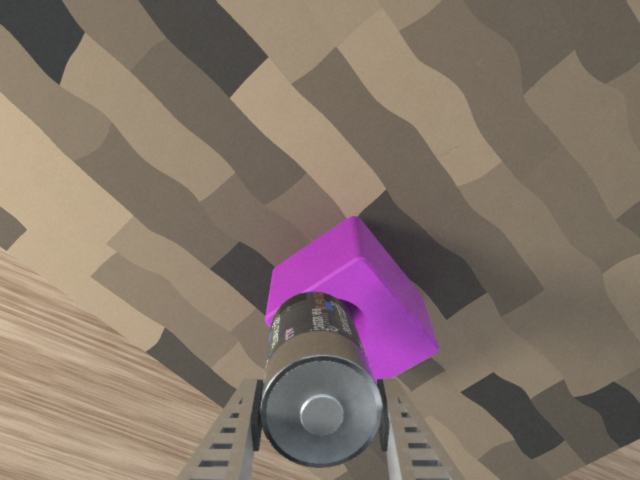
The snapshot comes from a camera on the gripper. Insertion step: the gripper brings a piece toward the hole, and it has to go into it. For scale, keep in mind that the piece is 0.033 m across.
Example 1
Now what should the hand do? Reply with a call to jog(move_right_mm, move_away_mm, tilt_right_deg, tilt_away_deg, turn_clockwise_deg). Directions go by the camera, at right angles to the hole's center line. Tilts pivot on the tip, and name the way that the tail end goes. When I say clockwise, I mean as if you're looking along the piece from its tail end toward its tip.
jog(8.0, 21.0, -3, 18, 0)
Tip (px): [312, 331]
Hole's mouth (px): [331, 328]
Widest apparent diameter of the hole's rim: 72 px
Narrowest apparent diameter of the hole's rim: 58 px
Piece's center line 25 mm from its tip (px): [315, 358]
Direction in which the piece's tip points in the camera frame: [-0.05, -0.17, 0.98]
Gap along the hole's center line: 28.9 mm
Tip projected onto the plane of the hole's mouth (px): [313, 290]
